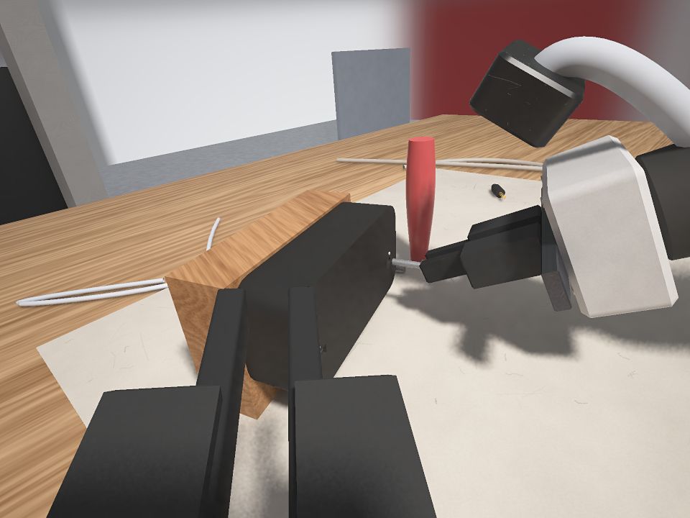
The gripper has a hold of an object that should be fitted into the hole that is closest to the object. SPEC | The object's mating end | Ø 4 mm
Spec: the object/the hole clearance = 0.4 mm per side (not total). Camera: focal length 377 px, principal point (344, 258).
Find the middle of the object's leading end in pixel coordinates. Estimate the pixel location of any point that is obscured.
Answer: (392, 261)
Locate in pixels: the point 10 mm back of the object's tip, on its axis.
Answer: (408, 263)
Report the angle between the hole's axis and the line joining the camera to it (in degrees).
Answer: 73
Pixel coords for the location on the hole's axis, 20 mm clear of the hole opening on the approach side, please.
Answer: (422, 265)
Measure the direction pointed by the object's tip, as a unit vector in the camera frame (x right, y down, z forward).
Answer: [-0.90, -0.14, 0.41]
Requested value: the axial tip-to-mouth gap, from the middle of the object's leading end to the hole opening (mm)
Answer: 1.9
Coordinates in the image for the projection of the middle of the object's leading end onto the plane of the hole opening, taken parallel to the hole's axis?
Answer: (389, 261)
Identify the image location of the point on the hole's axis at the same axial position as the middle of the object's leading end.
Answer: (392, 261)
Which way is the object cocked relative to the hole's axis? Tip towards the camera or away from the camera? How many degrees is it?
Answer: Can't tell exactly from this view: somewhere between 14° towards and 16° away. I'd look again from closer, or from another side.
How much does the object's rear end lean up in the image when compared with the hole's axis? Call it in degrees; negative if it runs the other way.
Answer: 0
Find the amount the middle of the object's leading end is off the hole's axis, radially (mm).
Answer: 0.3
